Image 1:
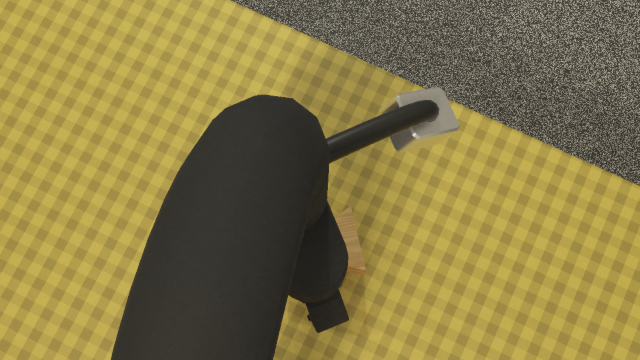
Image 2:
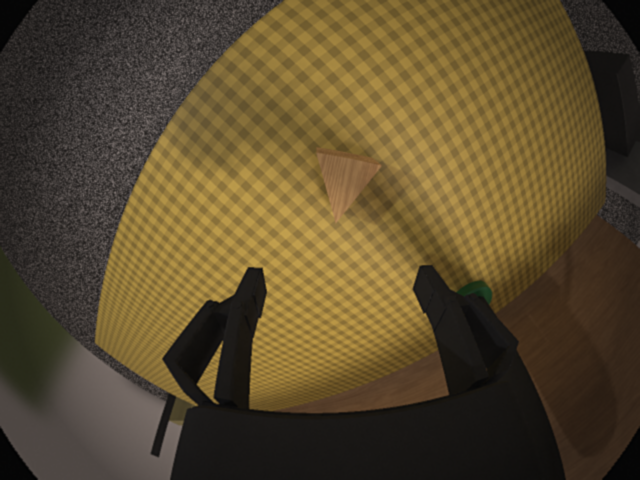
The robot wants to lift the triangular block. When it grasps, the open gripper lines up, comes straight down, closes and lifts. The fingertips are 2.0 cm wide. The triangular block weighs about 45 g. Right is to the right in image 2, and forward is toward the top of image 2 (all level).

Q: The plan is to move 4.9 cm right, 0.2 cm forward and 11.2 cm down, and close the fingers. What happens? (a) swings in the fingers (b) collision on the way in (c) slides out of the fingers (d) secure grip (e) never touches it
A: b

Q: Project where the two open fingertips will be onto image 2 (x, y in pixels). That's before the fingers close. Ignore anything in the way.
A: (332, 206) and (419, 208)

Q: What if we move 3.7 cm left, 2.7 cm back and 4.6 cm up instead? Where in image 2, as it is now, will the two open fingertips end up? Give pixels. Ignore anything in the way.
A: (203, 359) and (366, 366)

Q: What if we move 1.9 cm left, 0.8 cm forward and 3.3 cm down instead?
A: (247, 242) and (379, 241)

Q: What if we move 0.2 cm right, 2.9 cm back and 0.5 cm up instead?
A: (273, 317) and (410, 312)

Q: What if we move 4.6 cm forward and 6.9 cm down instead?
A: (275, 177) and (395, 178)

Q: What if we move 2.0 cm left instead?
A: (235, 279) and (387, 278)

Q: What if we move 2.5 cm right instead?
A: (305, 280) and (447, 275)

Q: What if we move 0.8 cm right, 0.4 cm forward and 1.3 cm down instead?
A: (279, 263) and (420, 261)

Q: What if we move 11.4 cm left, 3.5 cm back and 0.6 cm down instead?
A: (152, 299) and (252, 309)
